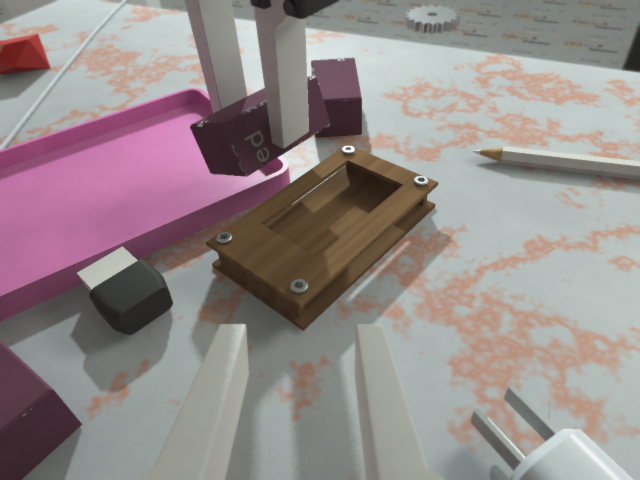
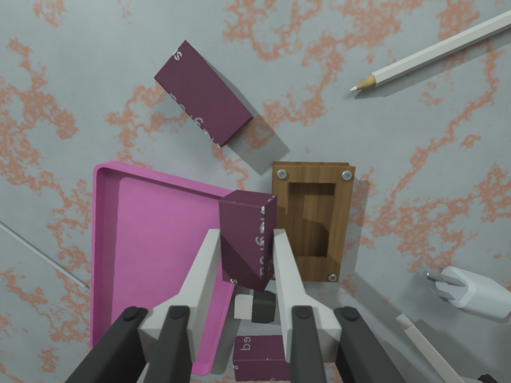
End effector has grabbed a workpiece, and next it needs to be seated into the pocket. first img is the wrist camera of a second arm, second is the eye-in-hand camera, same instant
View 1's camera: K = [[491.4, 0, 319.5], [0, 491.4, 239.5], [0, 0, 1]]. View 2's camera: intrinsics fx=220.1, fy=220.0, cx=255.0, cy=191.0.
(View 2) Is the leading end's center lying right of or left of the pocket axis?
left
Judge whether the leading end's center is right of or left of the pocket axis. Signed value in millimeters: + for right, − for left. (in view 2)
-34
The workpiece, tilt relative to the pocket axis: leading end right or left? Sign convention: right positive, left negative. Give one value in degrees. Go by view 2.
20
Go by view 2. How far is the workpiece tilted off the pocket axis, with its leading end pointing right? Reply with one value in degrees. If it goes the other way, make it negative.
20
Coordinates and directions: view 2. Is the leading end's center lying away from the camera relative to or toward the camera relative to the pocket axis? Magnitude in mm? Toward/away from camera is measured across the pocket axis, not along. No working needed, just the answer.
toward, 7 mm
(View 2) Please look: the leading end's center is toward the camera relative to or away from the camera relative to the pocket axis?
toward
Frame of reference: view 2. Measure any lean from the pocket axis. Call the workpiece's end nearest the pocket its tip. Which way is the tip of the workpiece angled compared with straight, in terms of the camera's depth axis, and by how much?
Away from the camera, 5°
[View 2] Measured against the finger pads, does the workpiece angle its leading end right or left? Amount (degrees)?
right, 23 degrees
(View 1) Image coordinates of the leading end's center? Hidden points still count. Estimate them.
[272, 149]
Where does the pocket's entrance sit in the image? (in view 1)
[334, 203]
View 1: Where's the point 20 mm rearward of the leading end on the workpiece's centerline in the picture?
[256, 105]
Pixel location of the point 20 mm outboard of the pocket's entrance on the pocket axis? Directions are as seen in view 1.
[332, 163]
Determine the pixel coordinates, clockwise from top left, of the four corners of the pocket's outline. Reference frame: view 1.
[260, 223], [347, 160], [403, 184], [317, 257]
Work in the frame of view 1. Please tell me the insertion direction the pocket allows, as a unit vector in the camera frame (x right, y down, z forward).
[0.06, 0.73, 0.68]
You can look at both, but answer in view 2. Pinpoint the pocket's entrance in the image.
[308, 222]
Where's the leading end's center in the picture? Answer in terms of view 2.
[256, 230]
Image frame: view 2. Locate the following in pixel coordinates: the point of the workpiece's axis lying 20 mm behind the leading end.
[242, 245]
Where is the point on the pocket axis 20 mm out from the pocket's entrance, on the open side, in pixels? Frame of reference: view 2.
[314, 237]
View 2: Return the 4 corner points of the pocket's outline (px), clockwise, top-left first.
[287, 182], [336, 183], [326, 258], [283, 257]
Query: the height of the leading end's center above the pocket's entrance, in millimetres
13 mm
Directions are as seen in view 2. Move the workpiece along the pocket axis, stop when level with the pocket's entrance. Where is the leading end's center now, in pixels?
[257, 221]
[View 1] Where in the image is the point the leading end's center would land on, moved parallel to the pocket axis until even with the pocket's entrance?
[275, 174]
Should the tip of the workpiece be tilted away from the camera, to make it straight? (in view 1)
Yes
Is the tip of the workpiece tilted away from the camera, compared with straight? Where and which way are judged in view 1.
No
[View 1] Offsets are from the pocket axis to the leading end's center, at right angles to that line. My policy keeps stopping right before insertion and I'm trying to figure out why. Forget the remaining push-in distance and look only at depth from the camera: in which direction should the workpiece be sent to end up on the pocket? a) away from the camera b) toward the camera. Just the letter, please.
b
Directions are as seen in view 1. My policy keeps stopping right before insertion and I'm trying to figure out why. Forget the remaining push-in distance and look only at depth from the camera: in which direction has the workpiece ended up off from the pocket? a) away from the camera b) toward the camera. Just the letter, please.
a
